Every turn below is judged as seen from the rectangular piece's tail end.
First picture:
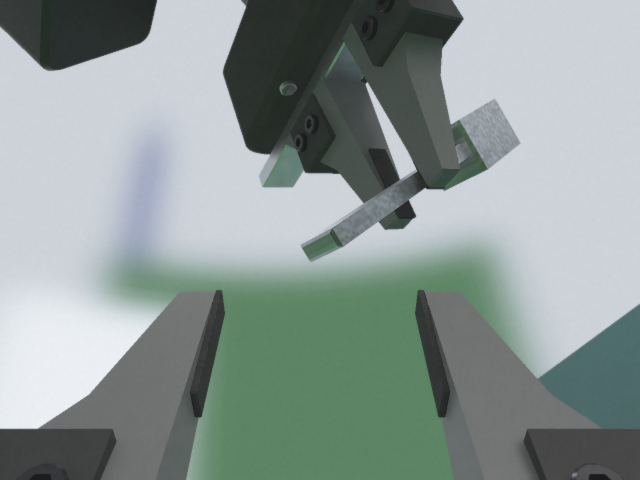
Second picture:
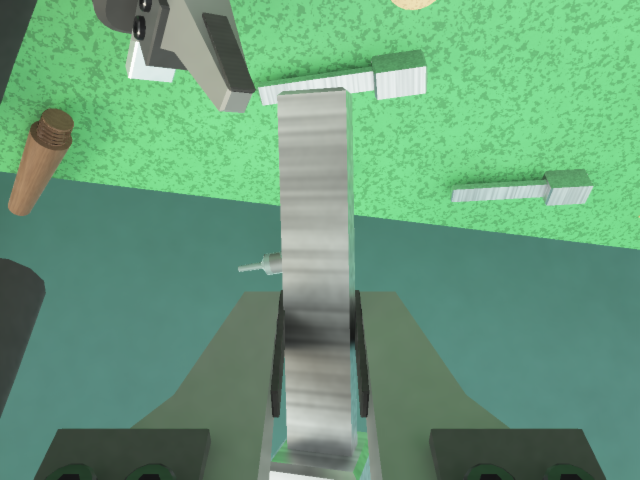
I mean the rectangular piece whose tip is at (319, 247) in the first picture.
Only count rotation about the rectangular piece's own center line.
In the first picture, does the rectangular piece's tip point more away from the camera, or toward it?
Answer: Toward

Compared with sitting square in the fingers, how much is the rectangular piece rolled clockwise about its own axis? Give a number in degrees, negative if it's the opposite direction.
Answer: -16
